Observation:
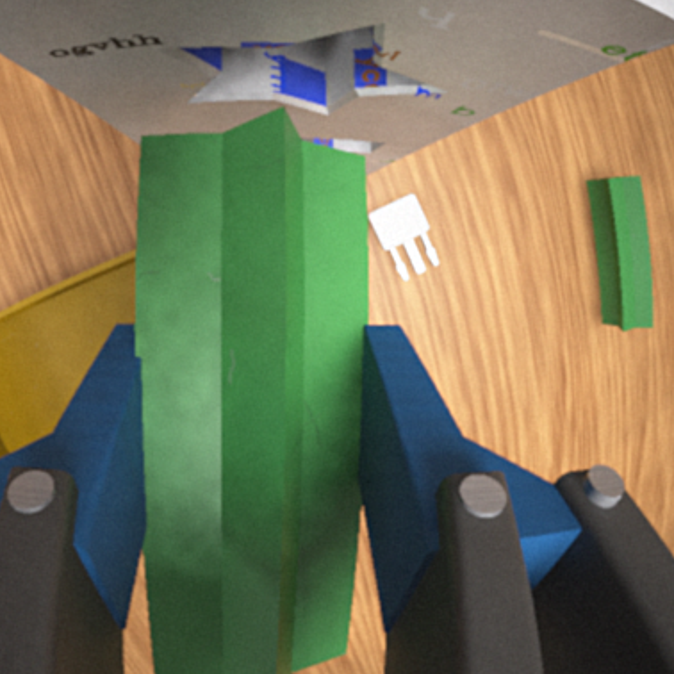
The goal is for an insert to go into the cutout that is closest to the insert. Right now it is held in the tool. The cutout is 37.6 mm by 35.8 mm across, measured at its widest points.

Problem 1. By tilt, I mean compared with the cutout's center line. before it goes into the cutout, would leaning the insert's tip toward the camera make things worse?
no

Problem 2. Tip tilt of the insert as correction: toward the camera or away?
As correction, the tip should be tilted 12° toward the camera.

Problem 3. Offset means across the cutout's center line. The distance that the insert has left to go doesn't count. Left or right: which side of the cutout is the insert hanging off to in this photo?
left

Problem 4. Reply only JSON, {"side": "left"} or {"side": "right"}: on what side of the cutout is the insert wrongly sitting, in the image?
{"side": "left"}

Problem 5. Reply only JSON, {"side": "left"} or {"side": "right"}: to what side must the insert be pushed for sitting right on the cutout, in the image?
{"side": "right"}

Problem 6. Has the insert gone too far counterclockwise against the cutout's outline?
Yes

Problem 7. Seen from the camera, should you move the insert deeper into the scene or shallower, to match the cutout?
Shallower

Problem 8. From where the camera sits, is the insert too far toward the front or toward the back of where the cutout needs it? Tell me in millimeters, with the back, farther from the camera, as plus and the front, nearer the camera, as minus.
+8 mm
